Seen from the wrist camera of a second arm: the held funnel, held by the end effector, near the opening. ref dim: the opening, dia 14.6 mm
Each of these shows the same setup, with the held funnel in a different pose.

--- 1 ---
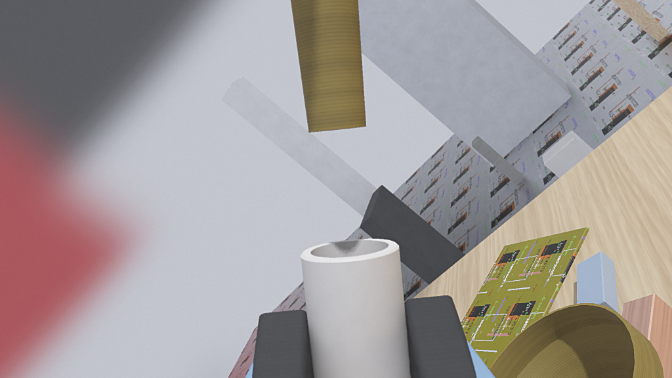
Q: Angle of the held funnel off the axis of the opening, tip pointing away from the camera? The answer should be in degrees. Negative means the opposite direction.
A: 0
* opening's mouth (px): [349, 248]

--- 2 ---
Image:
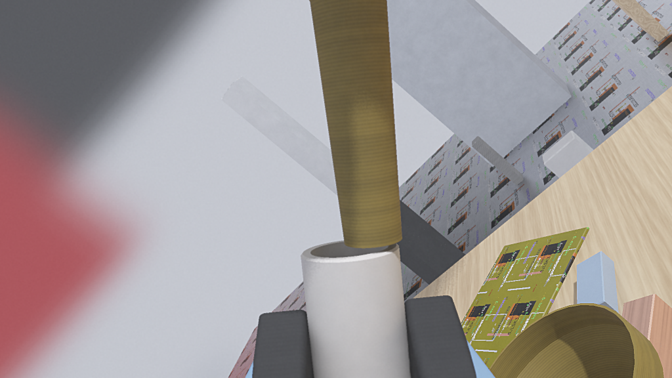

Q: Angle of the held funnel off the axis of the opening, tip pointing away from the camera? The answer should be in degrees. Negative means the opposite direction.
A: 3
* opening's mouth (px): [349, 248]

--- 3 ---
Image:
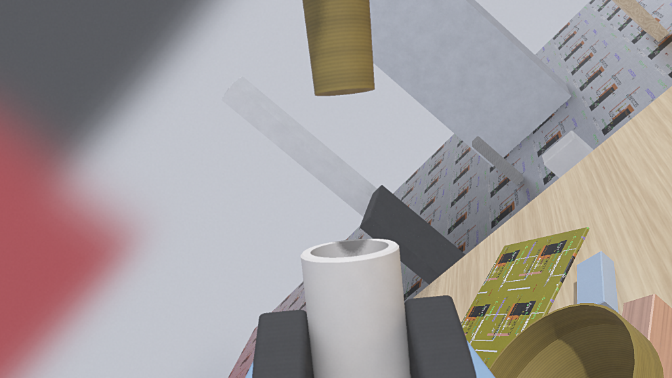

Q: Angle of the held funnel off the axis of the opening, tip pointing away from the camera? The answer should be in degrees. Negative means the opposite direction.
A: -1
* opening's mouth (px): [349, 248]

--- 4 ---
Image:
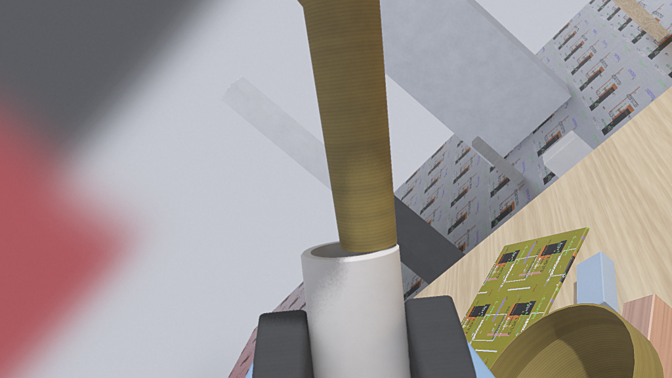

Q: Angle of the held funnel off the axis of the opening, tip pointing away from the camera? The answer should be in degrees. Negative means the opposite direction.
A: 5
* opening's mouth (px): [349, 248]

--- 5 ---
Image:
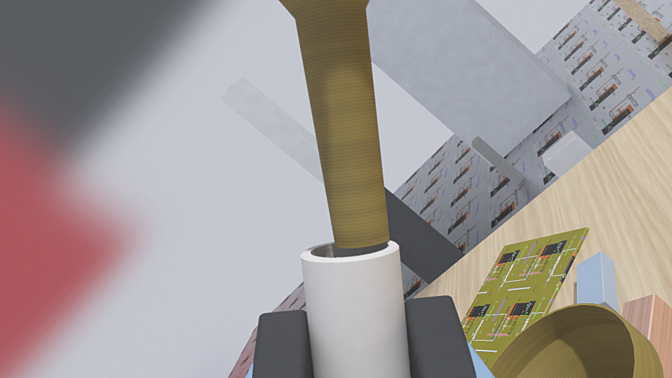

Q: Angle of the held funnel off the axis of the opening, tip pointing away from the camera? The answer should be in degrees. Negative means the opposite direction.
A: 0
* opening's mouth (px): [349, 248]

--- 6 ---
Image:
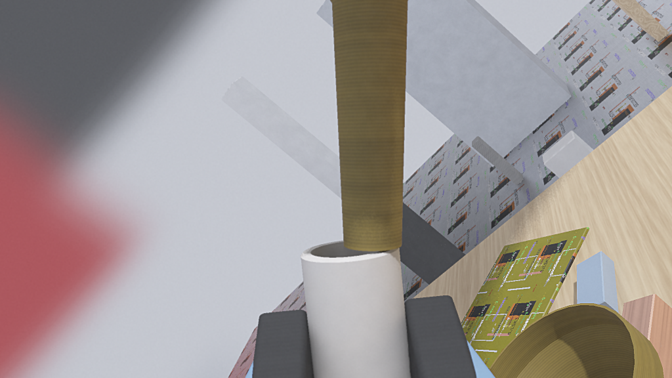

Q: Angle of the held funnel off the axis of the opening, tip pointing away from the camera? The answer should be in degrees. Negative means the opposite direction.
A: 1
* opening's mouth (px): [349, 248]

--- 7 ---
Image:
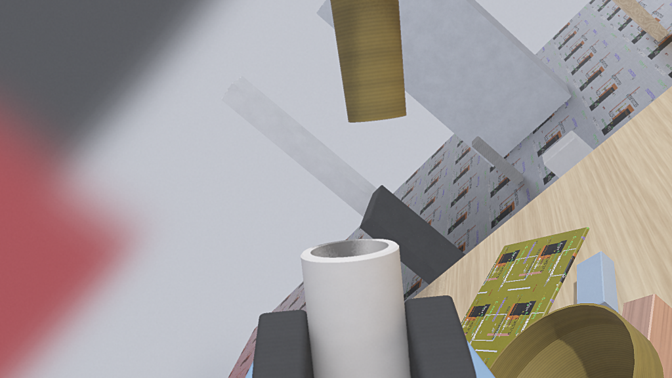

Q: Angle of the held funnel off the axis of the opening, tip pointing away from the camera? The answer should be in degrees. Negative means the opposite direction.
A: 5
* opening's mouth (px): [349, 248]

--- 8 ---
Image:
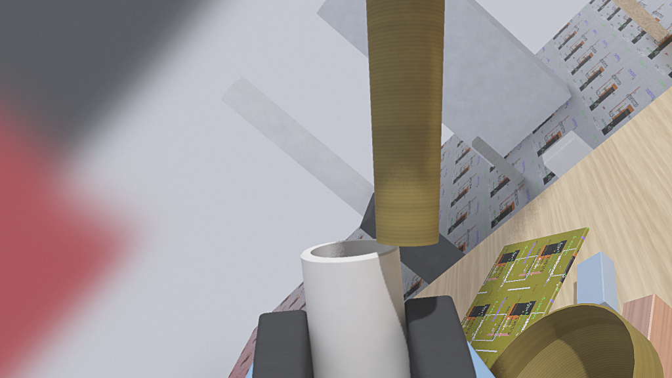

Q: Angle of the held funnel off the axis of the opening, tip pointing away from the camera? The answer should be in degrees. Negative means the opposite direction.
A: -2
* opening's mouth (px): [349, 248]
